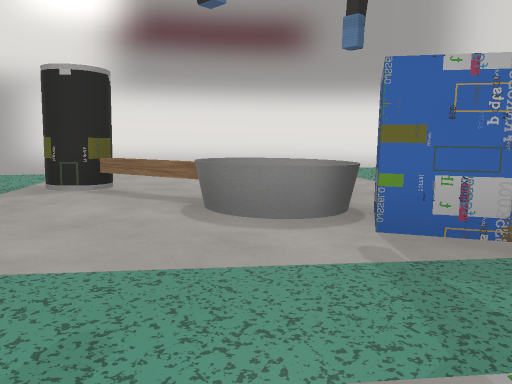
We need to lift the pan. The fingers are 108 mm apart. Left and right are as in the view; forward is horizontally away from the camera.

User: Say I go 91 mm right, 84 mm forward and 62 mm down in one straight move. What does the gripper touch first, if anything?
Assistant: The box
